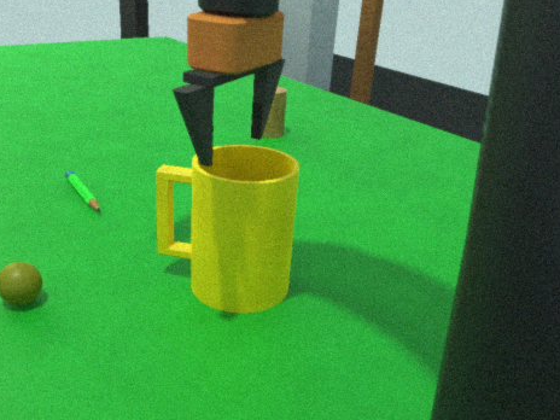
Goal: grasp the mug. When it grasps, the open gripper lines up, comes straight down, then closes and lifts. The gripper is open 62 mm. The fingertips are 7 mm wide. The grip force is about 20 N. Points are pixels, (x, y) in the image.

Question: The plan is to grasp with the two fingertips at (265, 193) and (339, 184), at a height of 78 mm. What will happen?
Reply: It's held firmly, and lifts cleanly.
